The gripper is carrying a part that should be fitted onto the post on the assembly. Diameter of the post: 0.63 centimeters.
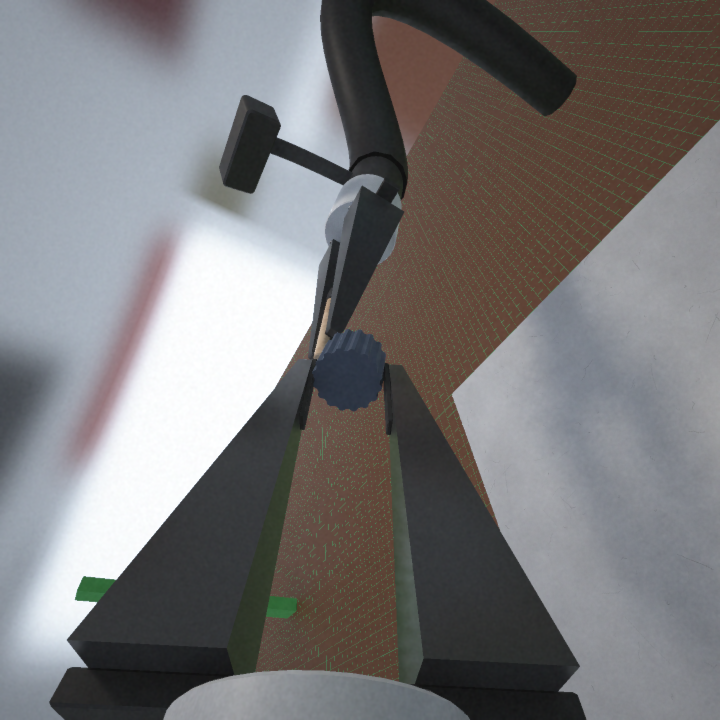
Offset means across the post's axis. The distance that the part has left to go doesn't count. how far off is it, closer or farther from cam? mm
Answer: closer, 6 mm
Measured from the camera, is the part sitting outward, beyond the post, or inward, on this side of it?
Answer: Inward
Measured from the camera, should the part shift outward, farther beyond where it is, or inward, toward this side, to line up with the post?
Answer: Outward
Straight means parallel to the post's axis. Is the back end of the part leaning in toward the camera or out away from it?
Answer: toward
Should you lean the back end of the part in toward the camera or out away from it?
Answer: away
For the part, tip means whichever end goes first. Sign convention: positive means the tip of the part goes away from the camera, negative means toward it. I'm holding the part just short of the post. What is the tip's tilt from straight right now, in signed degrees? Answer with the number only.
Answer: 5.9
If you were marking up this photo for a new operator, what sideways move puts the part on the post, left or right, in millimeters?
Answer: Left, 17 mm
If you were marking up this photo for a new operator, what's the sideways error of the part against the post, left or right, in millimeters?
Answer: Right, 17 mm
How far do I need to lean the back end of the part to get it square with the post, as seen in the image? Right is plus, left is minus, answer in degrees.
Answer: 7.3°
